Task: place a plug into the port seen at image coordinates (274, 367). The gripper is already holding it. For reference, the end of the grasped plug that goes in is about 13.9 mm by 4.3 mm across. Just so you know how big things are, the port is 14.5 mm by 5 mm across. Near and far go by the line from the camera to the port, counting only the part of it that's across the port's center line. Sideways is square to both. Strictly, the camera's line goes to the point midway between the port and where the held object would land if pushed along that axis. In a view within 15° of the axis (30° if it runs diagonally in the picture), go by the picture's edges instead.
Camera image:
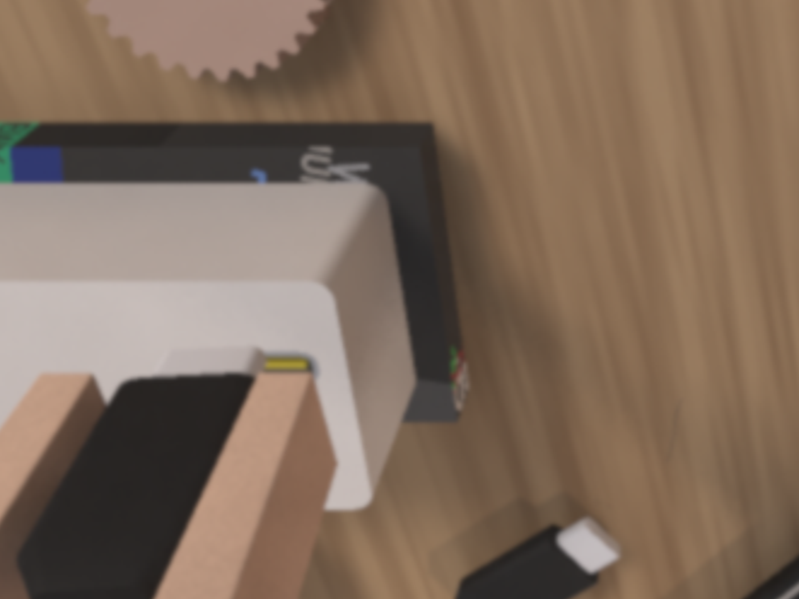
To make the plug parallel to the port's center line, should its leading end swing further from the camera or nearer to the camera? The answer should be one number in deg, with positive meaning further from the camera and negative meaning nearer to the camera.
-3

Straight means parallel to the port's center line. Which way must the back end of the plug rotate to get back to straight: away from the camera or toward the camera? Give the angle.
Away from the camera, 3°

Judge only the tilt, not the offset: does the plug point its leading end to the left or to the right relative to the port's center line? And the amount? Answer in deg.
Left, 4 deg

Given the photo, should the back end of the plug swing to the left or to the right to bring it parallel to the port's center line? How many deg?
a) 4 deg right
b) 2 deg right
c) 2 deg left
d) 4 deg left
d

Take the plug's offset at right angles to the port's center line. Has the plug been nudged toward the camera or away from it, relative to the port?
Toward it

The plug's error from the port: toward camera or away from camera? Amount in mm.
Toward camera, 32.0 mm.

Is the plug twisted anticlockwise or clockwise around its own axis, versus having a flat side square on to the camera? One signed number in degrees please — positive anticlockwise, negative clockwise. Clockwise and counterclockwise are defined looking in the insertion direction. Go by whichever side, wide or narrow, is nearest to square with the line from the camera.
32
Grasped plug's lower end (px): (215, 359)
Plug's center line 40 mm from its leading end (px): (113, 564)
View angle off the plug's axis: 39 deg
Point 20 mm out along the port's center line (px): (234, 437)
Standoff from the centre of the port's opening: 41.0 mm
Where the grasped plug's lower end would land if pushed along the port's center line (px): (305, 219)
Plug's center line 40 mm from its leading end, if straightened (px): (82, 566)
